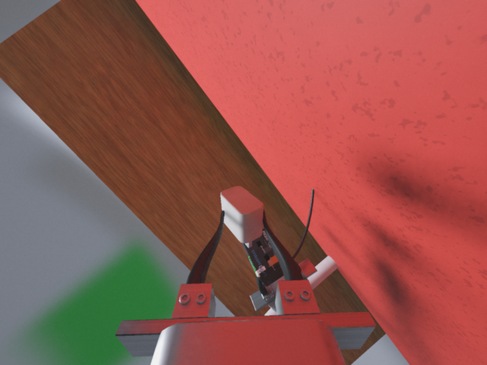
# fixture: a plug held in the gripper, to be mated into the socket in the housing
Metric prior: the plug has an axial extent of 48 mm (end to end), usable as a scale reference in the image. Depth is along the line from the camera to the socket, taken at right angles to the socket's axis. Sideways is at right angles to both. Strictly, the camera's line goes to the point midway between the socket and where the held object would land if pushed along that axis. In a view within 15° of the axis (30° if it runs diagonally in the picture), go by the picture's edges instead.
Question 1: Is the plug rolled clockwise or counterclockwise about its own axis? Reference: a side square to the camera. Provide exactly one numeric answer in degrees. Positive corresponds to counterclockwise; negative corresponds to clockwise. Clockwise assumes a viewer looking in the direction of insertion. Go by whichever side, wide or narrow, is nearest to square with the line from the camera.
31

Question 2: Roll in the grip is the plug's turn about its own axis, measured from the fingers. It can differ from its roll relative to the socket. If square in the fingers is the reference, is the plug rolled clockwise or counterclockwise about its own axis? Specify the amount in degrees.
32° counterclockwise

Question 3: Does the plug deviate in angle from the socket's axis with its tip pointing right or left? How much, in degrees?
23° left

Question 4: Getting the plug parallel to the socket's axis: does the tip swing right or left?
Right

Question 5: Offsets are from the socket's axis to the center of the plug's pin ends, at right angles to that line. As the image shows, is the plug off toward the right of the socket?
No

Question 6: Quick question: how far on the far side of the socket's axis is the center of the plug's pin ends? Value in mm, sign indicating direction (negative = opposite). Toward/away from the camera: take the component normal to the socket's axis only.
-9.4

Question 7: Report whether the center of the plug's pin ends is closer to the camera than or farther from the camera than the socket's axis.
Closer

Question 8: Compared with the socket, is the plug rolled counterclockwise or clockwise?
Counterclockwise

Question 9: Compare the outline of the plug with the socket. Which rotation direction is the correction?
Clockwise
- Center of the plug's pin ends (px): (242,238)
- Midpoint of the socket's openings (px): (262,250)
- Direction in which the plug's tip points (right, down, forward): [0.02, 0.87, 0.49]
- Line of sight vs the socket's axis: 33°
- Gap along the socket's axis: 52.3 mm
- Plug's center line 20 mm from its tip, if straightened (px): (233,226)
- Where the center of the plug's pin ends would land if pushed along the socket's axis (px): (259,261)
